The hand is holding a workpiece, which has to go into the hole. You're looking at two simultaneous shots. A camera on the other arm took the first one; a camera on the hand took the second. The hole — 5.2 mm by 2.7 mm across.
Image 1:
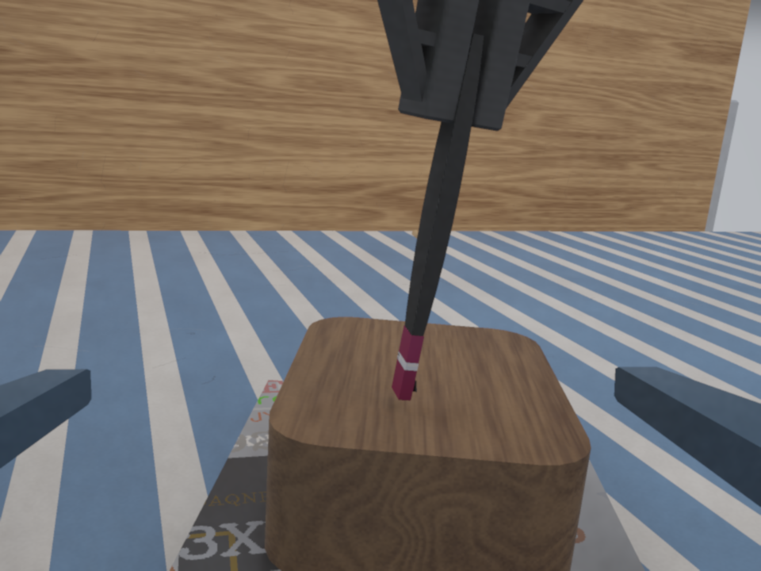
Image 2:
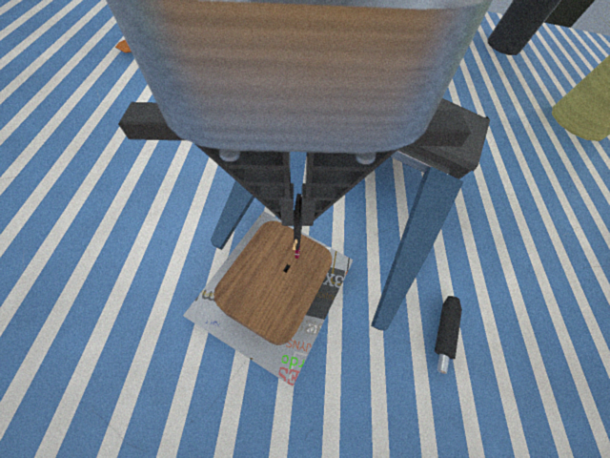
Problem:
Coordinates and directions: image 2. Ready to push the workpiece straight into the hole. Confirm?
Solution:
No. Swing the workpiece's top 6° to the right and 2° nearer to the camera, pivoting on its tip. Twist it 16° clockwise, as seen from its top. Shift the workpiece 4.6 mm to the left and 8.7 mm nearer to the camera. Then guide it straight in.

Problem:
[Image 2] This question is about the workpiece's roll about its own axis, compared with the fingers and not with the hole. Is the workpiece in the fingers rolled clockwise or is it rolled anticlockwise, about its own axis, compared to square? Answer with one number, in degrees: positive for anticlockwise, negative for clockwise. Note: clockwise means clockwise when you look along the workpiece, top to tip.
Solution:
-13

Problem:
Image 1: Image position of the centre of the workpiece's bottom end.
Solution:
(400, 394)

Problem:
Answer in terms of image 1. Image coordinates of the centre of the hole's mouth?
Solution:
(409, 385)

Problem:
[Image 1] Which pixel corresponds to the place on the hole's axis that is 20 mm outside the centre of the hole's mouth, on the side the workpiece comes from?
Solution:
(418, 279)

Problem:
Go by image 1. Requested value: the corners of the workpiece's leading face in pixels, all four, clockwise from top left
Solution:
(391, 387), (403, 388), (410, 401), (398, 400)

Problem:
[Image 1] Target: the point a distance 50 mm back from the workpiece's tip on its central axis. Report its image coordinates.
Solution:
(463, 87)

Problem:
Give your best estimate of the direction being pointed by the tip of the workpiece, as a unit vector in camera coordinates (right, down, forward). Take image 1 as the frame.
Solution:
[-0.18, 0.95, 0.27]

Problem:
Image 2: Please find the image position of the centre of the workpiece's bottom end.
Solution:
(297, 255)

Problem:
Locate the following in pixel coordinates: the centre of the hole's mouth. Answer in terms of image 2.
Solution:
(286, 268)

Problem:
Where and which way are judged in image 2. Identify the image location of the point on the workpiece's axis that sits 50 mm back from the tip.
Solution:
(298, 207)

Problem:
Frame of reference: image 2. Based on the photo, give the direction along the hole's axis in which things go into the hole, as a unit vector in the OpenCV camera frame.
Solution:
[-0.12, 0.48, 0.87]

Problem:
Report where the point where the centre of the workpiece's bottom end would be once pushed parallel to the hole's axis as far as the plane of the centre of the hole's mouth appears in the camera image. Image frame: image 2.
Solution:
(297, 256)

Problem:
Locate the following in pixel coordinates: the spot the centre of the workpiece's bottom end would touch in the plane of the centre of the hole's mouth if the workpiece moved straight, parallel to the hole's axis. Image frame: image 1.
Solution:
(399, 407)
